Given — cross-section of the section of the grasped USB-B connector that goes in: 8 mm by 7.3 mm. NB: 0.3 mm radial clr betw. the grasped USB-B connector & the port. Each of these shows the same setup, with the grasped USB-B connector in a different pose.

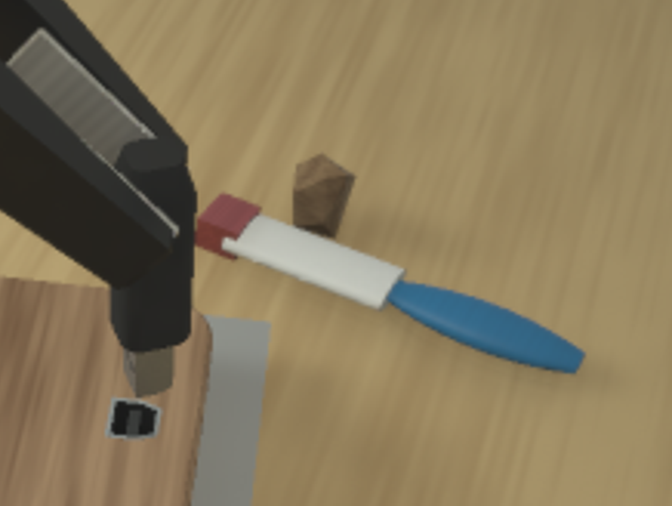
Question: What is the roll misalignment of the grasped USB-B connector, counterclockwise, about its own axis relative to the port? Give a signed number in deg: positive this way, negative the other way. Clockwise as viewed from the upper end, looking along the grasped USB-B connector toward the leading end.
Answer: 24

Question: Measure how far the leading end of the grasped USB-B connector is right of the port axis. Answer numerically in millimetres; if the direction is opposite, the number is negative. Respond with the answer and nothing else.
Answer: 2

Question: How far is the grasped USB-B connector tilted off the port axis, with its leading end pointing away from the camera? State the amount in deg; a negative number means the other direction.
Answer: -1
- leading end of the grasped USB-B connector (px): (149, 380)
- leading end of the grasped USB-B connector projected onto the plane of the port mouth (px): (146, 414)
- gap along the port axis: 9 mm

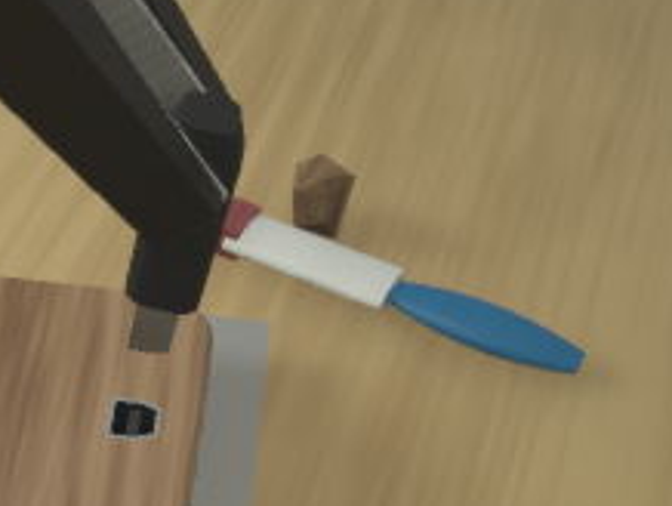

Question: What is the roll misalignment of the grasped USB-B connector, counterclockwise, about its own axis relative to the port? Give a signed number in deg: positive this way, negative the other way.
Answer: -1

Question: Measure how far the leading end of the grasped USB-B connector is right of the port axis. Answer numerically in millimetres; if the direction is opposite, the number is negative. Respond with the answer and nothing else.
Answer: 2

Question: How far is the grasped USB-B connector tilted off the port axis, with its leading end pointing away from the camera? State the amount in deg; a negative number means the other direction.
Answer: 4
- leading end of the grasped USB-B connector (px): (149, 337)
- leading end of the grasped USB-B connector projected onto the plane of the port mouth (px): (144, 420)
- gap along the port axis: 20 mm

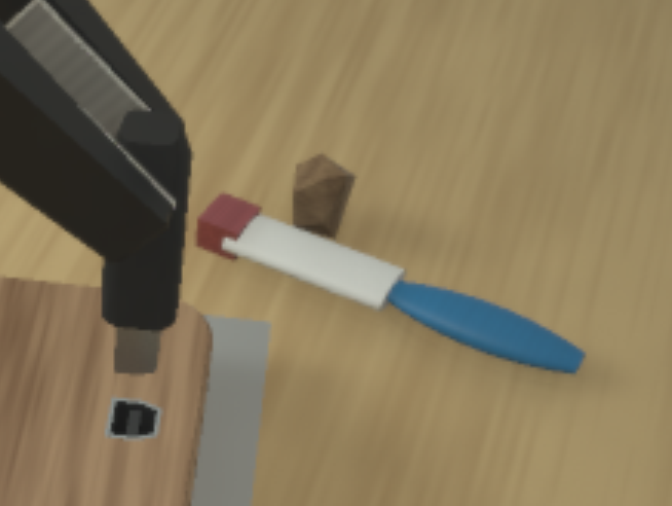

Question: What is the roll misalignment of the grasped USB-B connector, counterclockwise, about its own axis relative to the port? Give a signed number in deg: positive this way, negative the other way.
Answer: 0

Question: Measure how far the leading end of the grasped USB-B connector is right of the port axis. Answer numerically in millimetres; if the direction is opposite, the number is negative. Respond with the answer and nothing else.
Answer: 0

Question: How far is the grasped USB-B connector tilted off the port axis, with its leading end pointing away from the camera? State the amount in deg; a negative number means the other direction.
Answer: 0
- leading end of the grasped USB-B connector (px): (137, 360)
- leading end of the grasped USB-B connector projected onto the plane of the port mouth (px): (133, 419)
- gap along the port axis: 15 mm

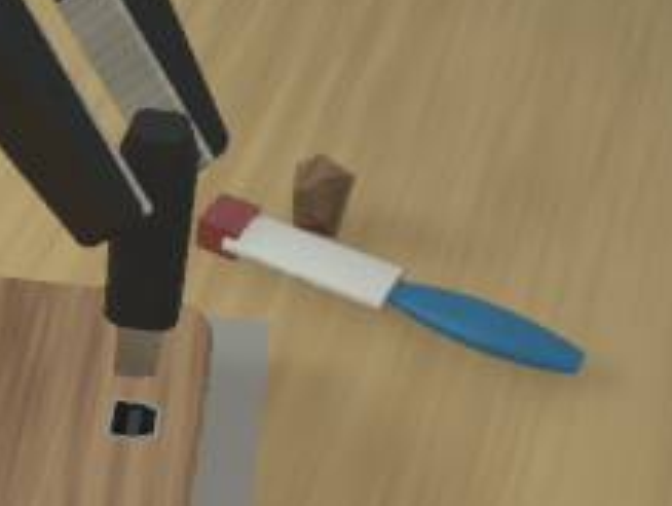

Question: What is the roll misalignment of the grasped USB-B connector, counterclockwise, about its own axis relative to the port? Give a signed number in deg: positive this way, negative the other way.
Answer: -1

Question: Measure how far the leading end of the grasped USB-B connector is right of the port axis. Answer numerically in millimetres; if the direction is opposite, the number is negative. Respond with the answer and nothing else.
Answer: 0

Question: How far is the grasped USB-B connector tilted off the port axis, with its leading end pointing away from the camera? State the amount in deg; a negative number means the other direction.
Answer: -3
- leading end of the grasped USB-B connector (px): (137, 363)
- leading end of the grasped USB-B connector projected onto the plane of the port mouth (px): (134, 418)
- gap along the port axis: 14 mm
